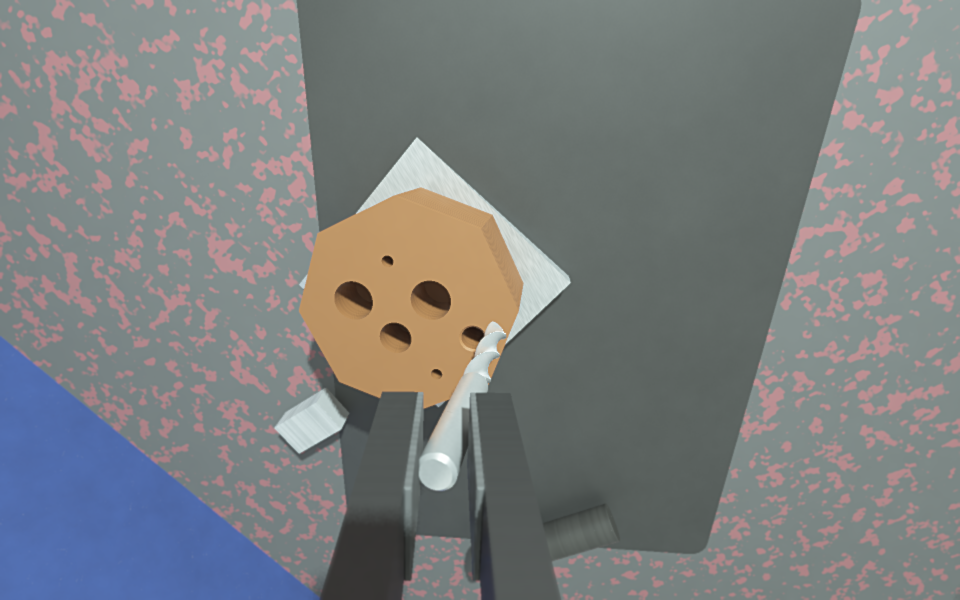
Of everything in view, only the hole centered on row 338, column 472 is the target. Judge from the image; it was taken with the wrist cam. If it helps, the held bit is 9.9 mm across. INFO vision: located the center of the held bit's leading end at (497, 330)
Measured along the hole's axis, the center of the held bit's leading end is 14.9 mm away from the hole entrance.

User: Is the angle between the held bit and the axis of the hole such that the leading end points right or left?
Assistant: Right
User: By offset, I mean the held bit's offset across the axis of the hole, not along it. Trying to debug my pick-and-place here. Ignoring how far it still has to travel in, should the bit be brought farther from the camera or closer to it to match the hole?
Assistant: Farther
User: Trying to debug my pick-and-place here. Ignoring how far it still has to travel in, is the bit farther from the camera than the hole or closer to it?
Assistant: Closer
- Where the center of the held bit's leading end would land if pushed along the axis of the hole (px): (500, 319)
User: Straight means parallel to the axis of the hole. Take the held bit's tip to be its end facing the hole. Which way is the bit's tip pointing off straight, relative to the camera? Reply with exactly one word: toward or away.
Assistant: away
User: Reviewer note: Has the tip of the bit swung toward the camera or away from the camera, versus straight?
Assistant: The tip has swung 4° away from the camera.
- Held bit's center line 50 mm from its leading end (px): (479, 371)
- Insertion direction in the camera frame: [0.14, -0.29, 0.95]
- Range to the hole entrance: 23.6 cm
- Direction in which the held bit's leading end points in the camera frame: [0.17, -0.22, 0.96]
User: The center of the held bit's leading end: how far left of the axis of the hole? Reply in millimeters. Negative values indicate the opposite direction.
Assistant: -9.9
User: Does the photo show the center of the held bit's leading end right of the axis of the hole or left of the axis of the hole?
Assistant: Right
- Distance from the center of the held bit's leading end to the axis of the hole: 17.6 mm
